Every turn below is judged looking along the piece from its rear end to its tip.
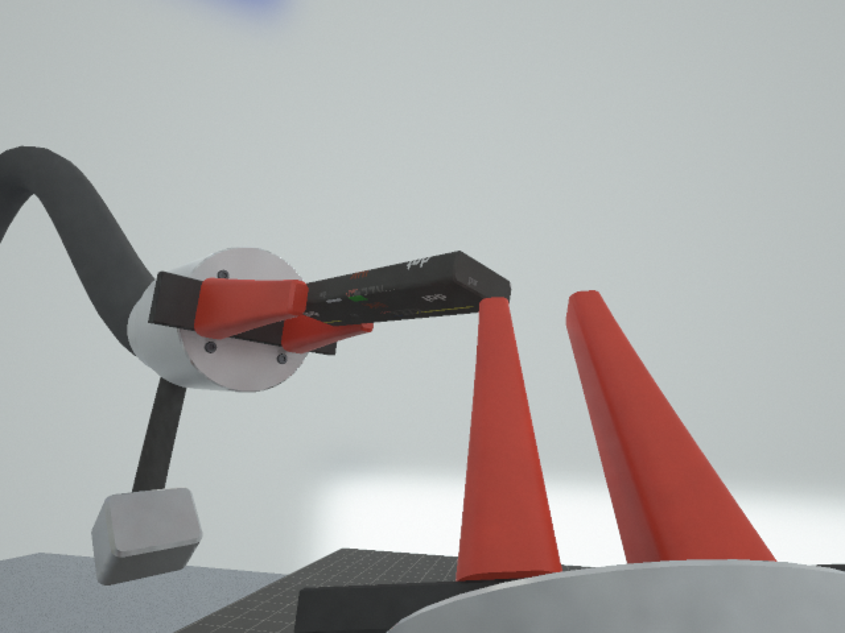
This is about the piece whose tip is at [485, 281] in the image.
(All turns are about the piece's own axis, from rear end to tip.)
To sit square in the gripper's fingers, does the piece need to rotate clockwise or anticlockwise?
Clockwise
